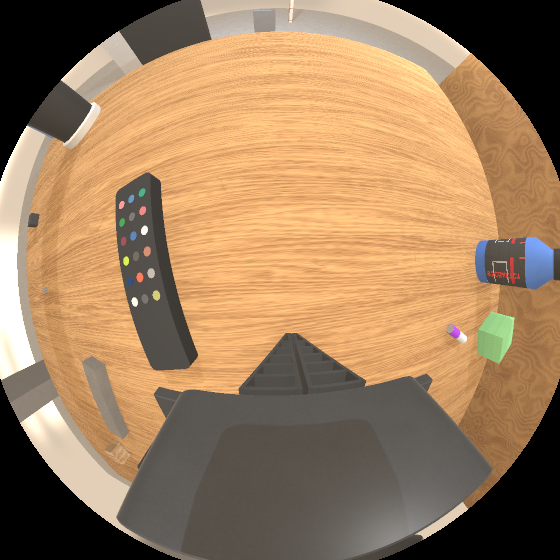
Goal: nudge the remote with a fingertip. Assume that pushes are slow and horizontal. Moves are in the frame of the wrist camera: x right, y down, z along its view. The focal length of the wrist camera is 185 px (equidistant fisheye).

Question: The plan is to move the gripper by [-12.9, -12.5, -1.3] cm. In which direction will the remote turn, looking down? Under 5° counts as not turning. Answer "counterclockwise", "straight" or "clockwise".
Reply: counterclockwise

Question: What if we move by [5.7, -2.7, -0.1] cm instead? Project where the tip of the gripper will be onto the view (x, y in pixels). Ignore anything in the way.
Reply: [371, 299]
